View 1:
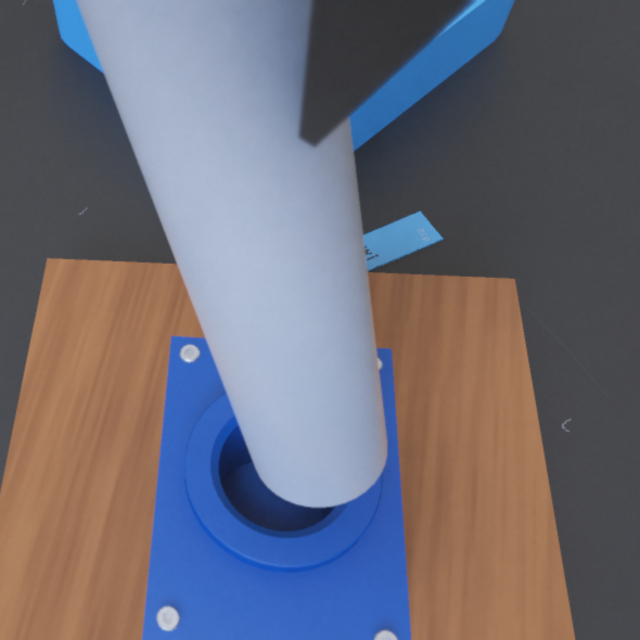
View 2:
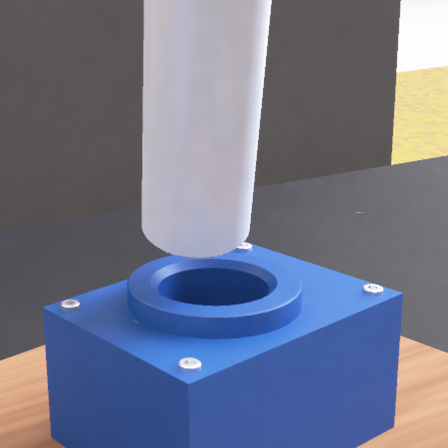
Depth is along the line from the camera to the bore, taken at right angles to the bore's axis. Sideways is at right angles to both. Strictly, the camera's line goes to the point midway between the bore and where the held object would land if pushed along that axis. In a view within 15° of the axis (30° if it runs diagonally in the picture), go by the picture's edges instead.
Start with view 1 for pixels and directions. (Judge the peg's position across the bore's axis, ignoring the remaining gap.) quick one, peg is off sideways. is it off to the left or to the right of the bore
to the right
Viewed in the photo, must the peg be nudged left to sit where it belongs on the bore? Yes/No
Yes
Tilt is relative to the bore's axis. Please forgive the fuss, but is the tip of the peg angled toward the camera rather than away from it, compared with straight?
Yes
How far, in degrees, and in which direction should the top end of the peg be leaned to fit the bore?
17° to the right
